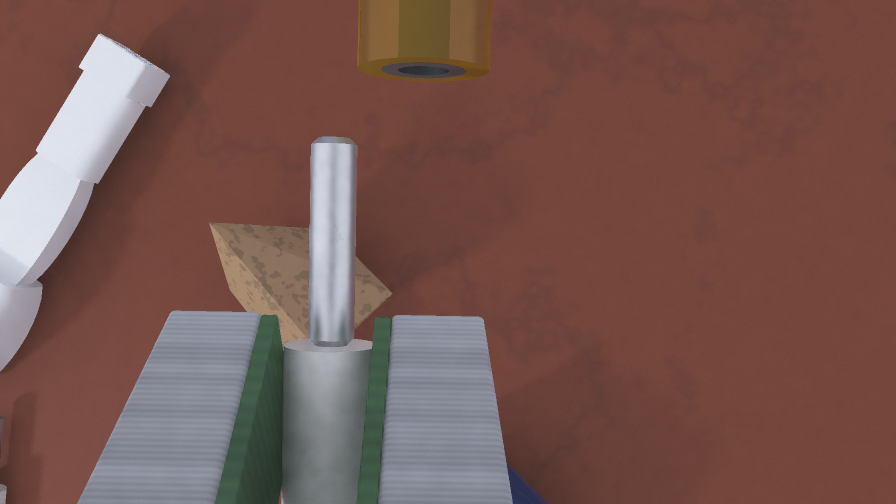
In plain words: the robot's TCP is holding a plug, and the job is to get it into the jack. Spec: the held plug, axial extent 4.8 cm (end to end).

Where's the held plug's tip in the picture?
(334, 138)
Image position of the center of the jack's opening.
(423, 70)
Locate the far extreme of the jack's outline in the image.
(422, 74)
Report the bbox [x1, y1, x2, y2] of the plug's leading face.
[318, 136, 350, 139]
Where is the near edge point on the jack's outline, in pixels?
(424, 65)
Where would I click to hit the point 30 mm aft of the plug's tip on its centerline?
(329, 480)
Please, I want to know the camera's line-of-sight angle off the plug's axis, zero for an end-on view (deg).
85 deg
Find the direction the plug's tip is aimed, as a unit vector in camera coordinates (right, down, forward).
[0.02, -1.00, -0.04]
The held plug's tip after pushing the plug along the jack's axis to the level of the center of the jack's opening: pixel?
(335, 57)
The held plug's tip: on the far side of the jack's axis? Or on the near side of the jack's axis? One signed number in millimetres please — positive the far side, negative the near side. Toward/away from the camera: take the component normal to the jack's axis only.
-5
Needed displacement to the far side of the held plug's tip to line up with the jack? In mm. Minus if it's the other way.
5
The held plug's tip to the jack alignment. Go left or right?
right
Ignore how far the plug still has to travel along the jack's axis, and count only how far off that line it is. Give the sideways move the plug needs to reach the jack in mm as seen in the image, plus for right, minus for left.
+8 mm
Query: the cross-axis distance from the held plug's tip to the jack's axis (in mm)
9 mm
